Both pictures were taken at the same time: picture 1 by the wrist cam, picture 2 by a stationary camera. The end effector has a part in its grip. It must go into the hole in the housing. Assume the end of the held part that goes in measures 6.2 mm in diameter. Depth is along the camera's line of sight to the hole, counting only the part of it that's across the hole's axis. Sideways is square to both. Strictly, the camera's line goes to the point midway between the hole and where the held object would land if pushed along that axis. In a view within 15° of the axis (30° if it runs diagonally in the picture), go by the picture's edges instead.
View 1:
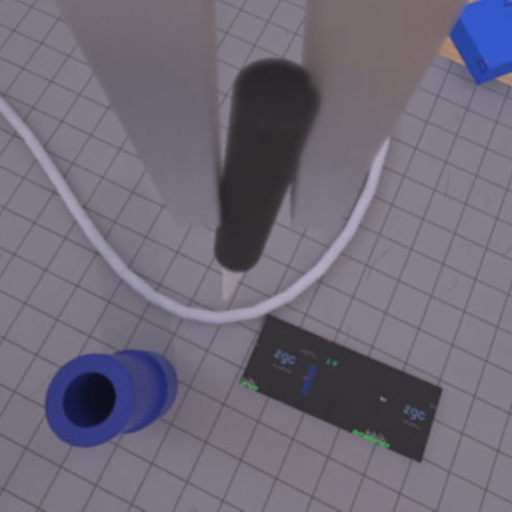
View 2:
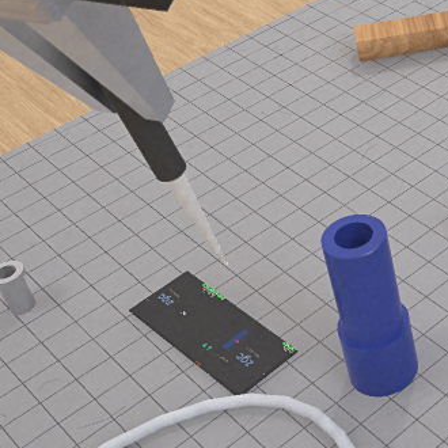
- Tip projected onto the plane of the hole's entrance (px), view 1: (225, 299)
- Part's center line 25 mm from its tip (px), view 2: (196, 214)
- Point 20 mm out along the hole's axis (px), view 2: (343, 192)
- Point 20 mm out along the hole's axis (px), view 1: (63, 405)

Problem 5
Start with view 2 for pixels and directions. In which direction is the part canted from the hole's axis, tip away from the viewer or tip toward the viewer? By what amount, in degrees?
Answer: 1° away

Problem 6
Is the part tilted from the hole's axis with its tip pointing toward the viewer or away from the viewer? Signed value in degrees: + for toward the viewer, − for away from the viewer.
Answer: -1

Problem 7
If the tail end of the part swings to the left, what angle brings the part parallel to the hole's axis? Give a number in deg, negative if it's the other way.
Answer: -8

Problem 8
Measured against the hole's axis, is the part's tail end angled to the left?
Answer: Yes

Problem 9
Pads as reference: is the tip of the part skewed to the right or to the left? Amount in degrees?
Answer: 6° right
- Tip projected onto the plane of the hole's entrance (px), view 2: (227, 269)
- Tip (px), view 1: (225, 298)
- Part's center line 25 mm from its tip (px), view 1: (231, 274)
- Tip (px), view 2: (226, 264)

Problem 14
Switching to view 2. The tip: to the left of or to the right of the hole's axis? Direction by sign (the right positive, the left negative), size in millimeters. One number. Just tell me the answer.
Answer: -43.5

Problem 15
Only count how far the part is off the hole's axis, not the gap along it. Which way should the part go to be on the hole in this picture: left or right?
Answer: right
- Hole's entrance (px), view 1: (89, 399)
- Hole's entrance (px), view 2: (353, 235)

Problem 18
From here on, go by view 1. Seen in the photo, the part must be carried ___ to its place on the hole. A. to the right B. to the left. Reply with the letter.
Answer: B

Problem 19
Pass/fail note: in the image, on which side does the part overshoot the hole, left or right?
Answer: Right

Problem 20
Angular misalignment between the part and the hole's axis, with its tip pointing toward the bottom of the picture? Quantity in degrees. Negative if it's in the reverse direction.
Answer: 6
